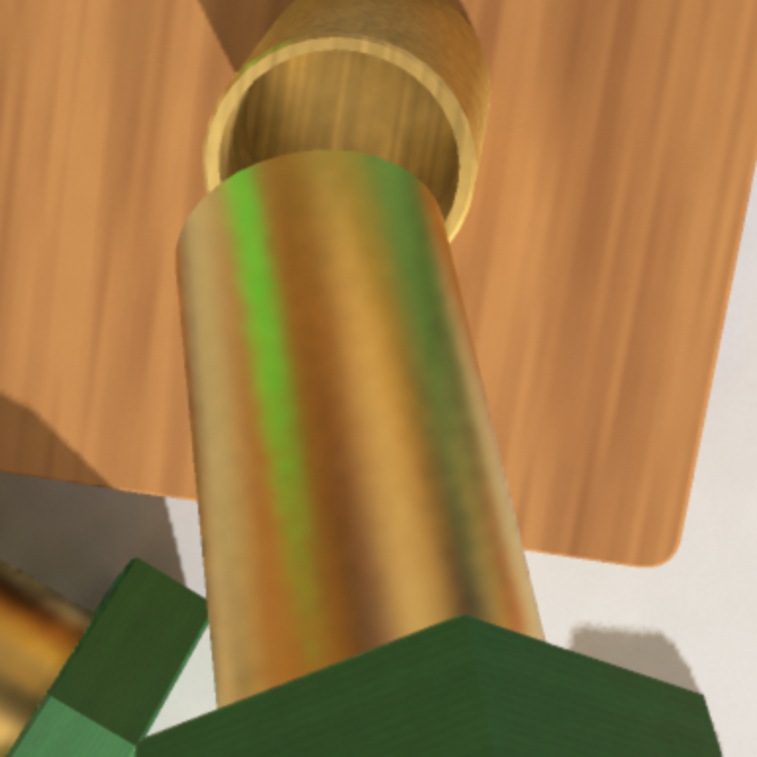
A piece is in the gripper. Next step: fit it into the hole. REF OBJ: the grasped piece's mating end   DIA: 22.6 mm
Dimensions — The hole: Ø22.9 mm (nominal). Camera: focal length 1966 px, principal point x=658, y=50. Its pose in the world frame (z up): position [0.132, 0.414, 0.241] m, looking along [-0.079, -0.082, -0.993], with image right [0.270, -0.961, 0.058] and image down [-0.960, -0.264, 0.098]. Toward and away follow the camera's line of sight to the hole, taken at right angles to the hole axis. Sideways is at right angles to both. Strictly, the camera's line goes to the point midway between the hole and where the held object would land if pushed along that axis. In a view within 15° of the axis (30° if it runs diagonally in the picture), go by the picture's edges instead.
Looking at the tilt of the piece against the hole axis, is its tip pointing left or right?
left
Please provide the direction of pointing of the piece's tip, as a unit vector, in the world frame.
[0.47, 0.34, -0.81]
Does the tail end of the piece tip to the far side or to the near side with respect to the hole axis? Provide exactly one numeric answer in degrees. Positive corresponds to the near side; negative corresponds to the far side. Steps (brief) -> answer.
Tip at x=309, y=233
30 mm back along its center line: x=356, y=515
If it were straight, that would be at x=250, y=366
The difference has a component of 122.3 px to the far side
At about 12.97 px/mm, that's 122.3 / 12.97 = 9.4 mm
Its tail end leans asin(9.4 / 30) = 18° that way, so its tip points to the near side
Answer: -18
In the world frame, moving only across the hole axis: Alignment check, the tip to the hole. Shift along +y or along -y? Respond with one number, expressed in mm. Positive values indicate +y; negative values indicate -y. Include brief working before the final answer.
Move right ≈ 0.0 mm, along [-0.15, -0.99, -0.03]
Move to the far side ≈ -0.1 mm, along [-0.98, 0.15, -0.12]
y: 0.0 × -0.99 + -0.1 × 0.15 = 0.0 mm
Answer: 0.0
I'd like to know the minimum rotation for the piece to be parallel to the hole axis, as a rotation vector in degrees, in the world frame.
[-20, 22, -2]
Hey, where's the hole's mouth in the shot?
x=339, y=166
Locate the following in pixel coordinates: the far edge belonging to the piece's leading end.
x=262, y=306
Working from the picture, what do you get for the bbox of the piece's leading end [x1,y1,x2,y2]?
[198, 152, 417, 309]
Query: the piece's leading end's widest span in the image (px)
220 px
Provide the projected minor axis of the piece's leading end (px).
154 px
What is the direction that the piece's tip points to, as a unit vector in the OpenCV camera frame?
[-0.25, -0.62, 0.74]
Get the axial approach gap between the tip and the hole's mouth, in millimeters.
20.3 mm
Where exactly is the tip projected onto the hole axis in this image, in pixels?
x=310, y=232
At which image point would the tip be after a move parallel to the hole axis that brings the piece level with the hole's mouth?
x=338, y=167
